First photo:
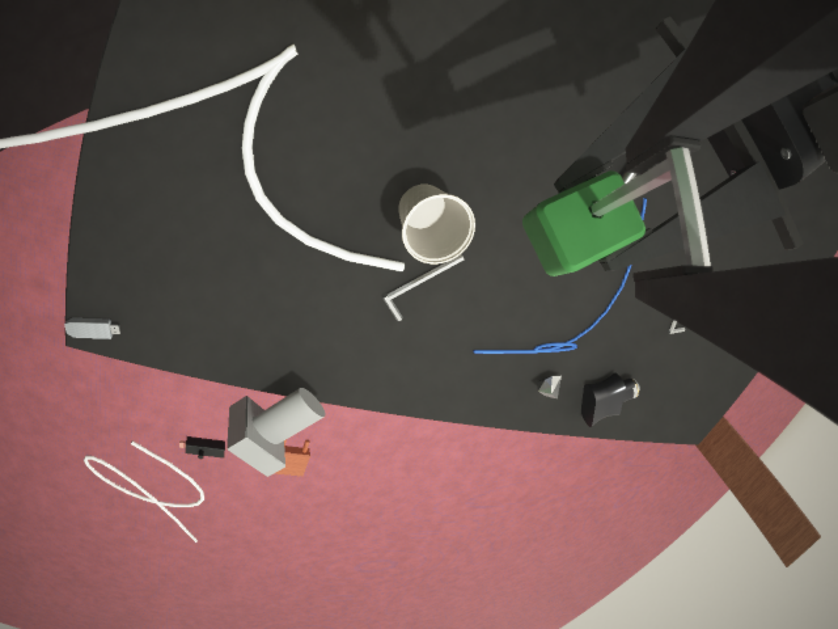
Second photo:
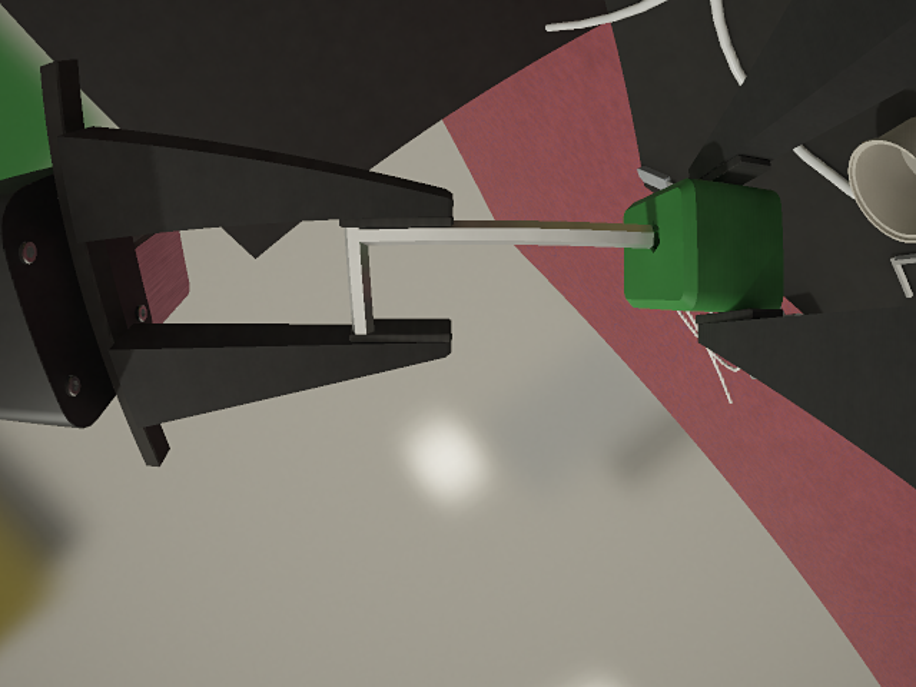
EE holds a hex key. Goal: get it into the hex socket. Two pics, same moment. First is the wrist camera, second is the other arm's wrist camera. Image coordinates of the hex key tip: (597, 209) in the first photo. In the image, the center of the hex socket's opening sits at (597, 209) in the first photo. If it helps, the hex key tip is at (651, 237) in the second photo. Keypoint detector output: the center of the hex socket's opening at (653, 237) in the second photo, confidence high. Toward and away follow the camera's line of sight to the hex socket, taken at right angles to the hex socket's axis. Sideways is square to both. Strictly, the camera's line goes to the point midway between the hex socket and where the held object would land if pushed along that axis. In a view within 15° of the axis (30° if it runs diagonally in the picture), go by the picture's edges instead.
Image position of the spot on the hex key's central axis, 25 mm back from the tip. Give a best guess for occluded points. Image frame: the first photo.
(622, 195)
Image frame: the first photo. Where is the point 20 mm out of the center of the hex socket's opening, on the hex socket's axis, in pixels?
(622, 196)
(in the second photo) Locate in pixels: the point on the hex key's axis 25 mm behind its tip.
(533, 232)
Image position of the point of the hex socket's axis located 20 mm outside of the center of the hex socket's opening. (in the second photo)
(561, 232)
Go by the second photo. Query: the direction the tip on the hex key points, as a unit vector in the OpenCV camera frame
[1.00, 0.01, -0.07]
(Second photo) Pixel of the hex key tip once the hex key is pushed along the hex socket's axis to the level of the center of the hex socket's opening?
(653, 237)
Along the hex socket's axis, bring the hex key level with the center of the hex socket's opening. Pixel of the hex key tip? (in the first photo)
(597, 209)
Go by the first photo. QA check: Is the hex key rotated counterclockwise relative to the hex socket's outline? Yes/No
No
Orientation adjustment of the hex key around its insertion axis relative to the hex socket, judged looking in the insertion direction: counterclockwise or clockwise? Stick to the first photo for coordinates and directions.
counterclockwise
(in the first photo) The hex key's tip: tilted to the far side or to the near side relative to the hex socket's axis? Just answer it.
far side
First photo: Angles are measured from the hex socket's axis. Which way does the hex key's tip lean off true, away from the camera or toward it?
Away
